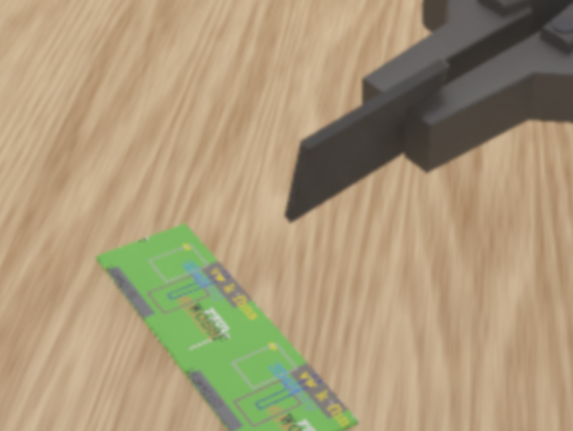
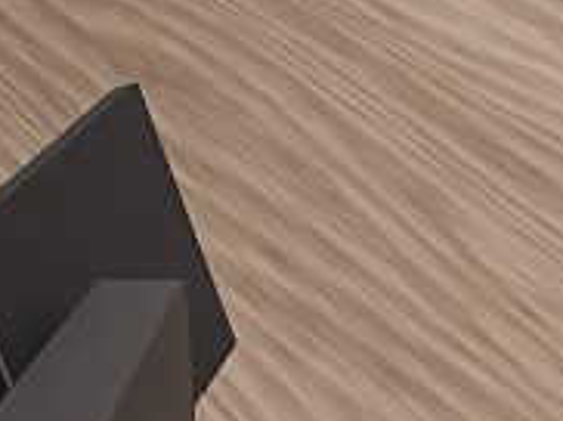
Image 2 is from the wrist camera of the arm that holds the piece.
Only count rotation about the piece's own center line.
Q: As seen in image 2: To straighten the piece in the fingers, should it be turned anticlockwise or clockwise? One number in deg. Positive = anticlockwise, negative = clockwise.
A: -17
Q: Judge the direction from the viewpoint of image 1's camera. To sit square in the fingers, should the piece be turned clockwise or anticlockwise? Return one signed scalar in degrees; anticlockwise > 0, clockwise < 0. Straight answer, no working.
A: 17
